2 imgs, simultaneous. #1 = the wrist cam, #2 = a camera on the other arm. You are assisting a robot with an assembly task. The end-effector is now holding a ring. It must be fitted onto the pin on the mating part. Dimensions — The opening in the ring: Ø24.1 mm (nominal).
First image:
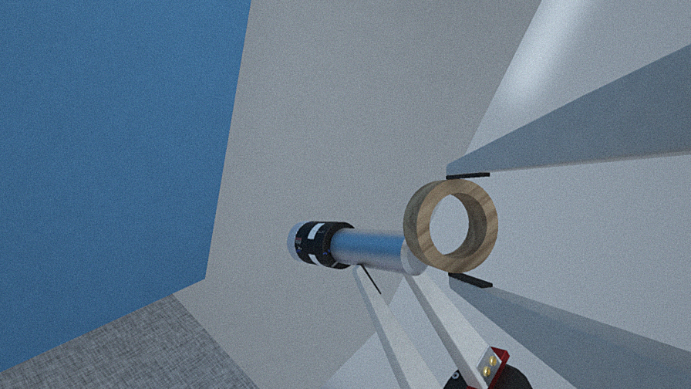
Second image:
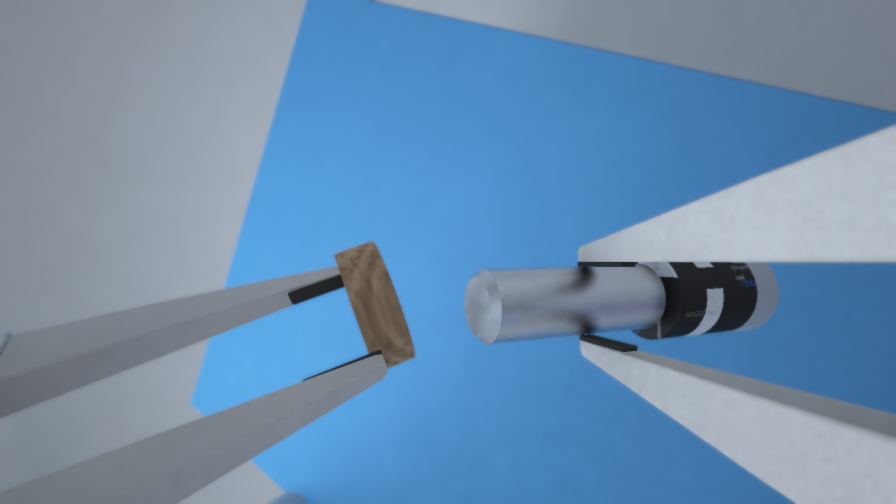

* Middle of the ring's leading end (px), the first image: [442, 223]
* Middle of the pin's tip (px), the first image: [419, 253]
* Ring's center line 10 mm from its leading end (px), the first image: [457, 225]
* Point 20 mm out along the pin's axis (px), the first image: [457, 258]
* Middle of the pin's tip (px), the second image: [476, 306]
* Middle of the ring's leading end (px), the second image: [393, 299]
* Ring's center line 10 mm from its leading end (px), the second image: [358, 311]
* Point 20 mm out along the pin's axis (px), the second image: [403, 311]
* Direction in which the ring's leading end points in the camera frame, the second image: [0.92, -0.33, 0.21]
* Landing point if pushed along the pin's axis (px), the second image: [454, 295]
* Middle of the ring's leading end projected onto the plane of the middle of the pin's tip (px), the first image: [407, 223]

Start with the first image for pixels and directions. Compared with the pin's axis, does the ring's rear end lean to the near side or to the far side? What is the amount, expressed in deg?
20° to the near side

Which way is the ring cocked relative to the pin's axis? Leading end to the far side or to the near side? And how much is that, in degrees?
20° to the far side

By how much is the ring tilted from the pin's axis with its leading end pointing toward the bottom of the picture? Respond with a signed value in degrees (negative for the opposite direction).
-5

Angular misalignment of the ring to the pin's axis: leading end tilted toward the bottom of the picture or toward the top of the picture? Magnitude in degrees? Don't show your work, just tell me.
5° up

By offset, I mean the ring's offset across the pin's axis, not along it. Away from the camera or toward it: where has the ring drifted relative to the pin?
Toward it

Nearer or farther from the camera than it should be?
nearer

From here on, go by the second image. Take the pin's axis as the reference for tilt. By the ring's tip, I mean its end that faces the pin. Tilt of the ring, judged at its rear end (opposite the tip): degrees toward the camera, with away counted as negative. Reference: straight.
-11°

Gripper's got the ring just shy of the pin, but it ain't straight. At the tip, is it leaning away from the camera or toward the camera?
Toward
